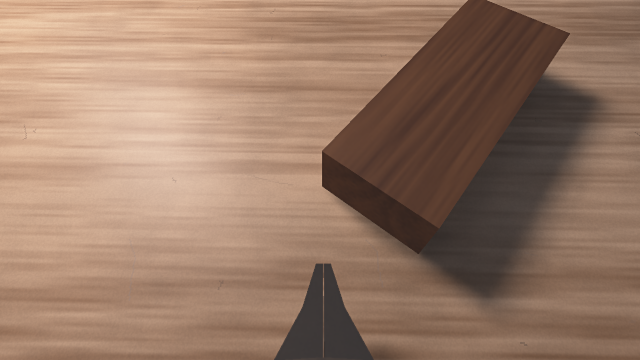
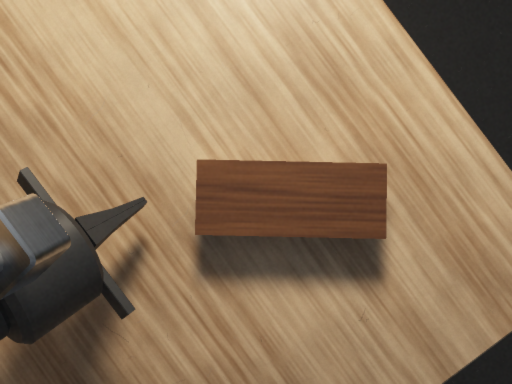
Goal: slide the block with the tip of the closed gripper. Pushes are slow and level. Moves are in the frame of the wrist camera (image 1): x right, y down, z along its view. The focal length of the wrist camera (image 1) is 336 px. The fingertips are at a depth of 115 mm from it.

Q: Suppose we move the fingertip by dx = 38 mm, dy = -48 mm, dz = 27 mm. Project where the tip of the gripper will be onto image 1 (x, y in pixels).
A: (412, 142)

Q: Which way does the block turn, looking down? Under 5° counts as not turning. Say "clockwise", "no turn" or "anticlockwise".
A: no turn
